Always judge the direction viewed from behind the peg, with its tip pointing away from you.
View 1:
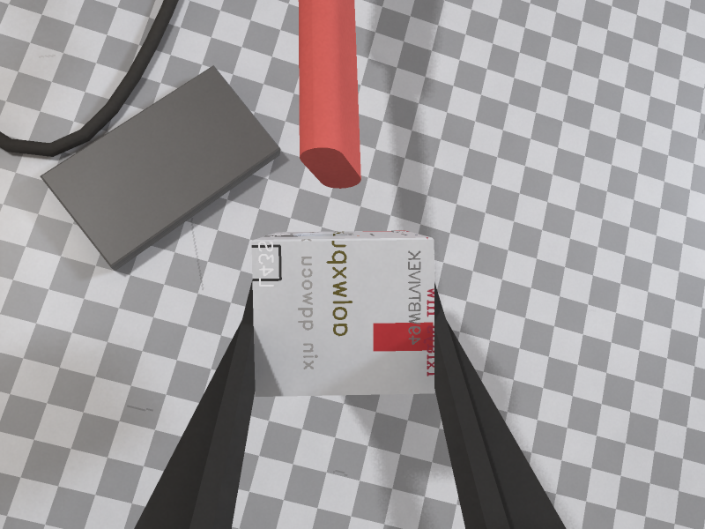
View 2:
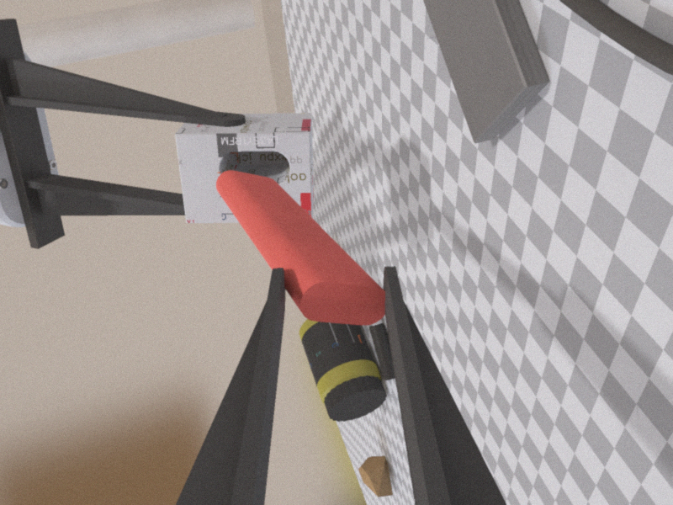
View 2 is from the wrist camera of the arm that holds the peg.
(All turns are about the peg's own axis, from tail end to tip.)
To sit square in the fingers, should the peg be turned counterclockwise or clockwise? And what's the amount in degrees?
19 degrees counterclockwise

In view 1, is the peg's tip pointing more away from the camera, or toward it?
toward
